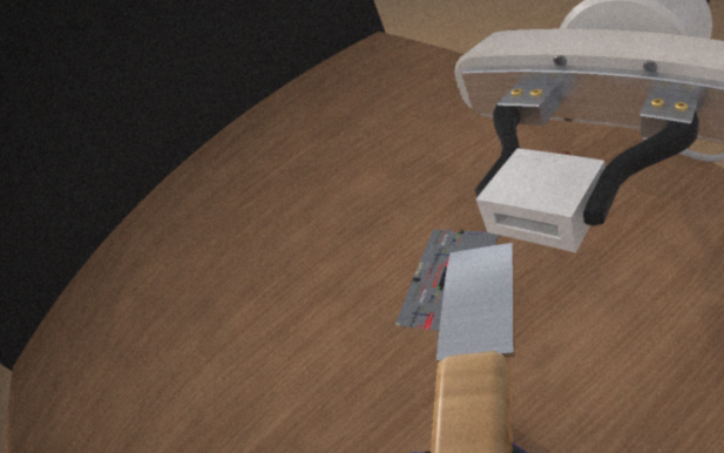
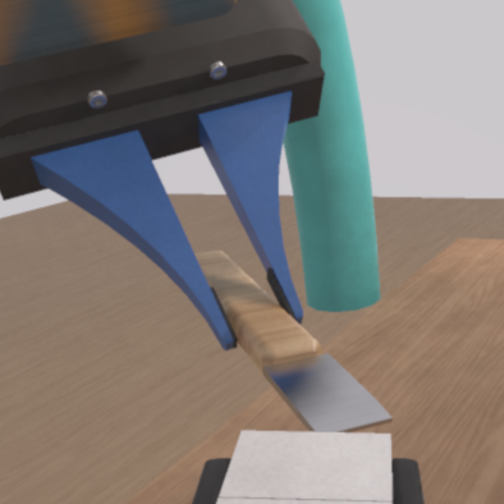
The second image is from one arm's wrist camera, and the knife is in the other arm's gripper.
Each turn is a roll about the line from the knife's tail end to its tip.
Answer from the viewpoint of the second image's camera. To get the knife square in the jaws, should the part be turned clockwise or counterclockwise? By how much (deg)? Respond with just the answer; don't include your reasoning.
Counterclockwise, 10°
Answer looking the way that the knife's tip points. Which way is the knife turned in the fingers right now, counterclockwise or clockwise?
Counterclockwise
